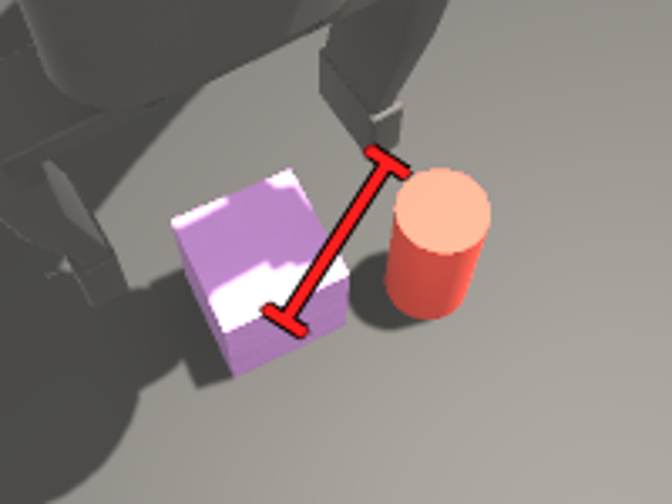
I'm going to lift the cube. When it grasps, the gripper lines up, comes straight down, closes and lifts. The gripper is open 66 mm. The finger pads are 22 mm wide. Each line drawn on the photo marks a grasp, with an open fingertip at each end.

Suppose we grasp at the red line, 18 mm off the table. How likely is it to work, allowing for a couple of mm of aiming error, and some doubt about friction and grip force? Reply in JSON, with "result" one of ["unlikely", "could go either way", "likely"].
{"result": "unlikely"}
